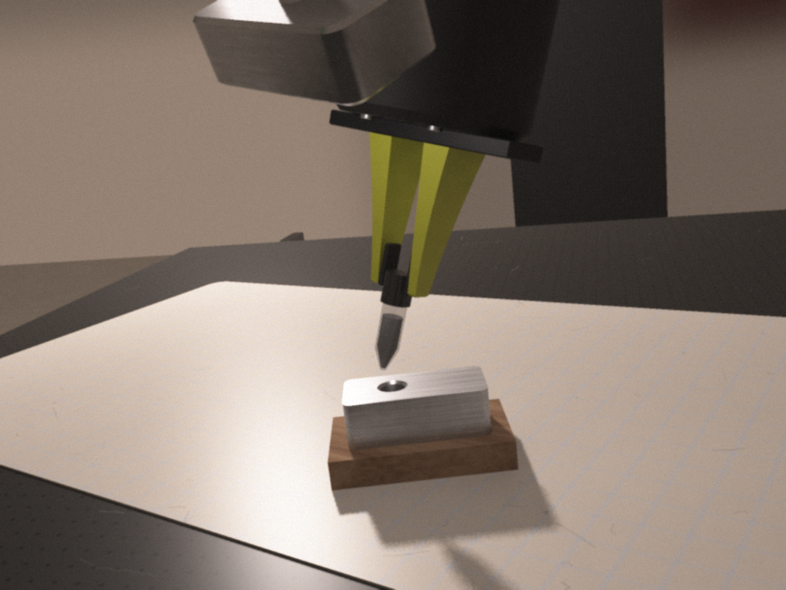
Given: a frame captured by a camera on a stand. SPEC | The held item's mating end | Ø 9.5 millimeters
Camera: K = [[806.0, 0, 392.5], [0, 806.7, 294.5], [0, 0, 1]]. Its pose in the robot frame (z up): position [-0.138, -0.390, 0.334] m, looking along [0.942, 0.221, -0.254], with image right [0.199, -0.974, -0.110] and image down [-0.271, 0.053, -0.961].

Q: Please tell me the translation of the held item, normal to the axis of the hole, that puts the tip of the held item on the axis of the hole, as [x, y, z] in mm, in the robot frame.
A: [3.2, -2.2, 0.0]
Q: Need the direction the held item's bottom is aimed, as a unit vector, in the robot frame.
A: [-0.11, 0.27, -0.96]
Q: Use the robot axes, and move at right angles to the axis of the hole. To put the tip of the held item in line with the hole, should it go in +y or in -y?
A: -y
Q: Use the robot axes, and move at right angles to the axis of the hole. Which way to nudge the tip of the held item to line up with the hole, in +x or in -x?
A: +x
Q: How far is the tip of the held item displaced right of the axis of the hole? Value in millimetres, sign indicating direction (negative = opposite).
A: -3
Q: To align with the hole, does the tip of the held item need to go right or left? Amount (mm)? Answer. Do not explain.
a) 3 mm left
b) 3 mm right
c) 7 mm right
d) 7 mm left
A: b
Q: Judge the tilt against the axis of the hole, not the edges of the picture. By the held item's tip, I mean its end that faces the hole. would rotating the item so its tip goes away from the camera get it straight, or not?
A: yes
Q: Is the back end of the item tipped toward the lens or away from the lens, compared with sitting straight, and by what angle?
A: Away from the lens, 3°
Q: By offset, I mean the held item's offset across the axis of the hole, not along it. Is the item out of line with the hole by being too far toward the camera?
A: Yes
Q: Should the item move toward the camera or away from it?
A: away
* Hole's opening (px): (392, 386)
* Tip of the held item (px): (382, 369)
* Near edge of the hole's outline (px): (392, 390)
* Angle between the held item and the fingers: 0°
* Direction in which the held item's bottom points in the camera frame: [-0.18, 0.96, 0.19]
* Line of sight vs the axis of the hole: 69°
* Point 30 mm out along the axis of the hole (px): (383, 314)
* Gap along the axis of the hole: 8 mm
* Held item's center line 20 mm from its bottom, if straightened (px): (376, 320)
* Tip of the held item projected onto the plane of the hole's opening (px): (385, 389)
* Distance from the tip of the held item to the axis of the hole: 4 mm
